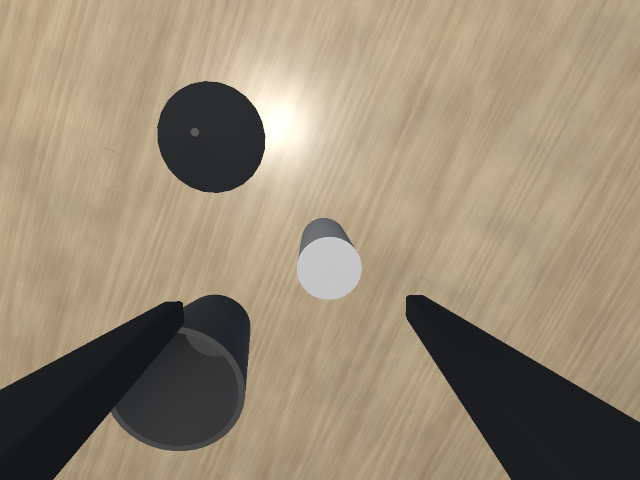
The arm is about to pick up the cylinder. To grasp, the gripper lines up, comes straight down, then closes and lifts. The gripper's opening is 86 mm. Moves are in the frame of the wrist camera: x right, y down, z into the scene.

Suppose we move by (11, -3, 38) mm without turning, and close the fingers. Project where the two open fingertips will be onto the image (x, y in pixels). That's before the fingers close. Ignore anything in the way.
(236, 289) and (406, 285)

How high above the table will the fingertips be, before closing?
76 mm

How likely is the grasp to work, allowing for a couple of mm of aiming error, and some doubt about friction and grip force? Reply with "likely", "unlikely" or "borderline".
borderline
